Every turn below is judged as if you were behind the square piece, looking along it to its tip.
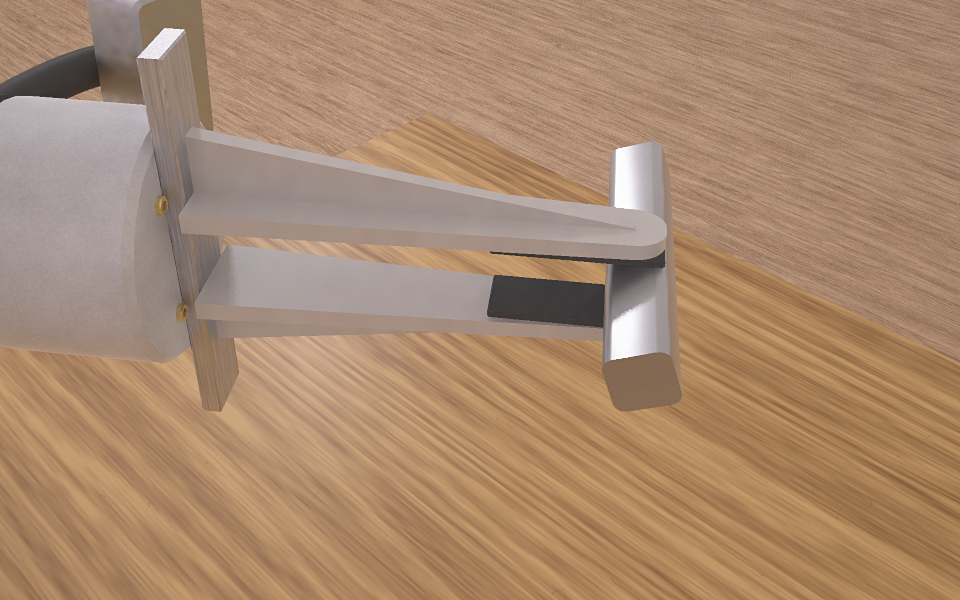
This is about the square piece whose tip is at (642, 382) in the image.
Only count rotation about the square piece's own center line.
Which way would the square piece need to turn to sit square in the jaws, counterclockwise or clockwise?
Counterclockwise
